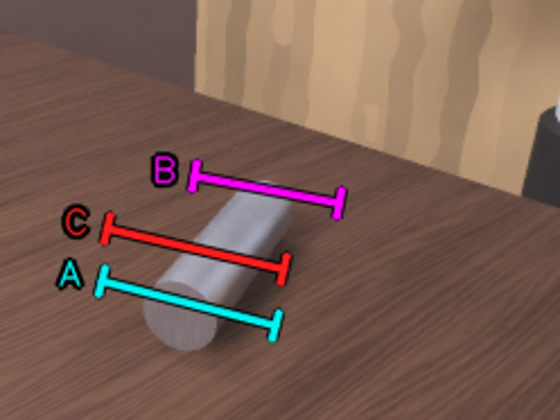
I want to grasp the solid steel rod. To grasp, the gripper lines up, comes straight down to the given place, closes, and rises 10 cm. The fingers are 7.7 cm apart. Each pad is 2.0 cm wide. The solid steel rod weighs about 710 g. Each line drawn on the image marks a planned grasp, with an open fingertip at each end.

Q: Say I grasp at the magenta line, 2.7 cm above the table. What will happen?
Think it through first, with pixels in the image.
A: Open fingertips: (194, 176) and (339, 203)
Way in: clear.
The fingers overlap it by 0.5 cm from their tips.
They meet a corner or a slope.
That's too steep for friction to hold.
Answer: It slips out of the fingers as they lift.
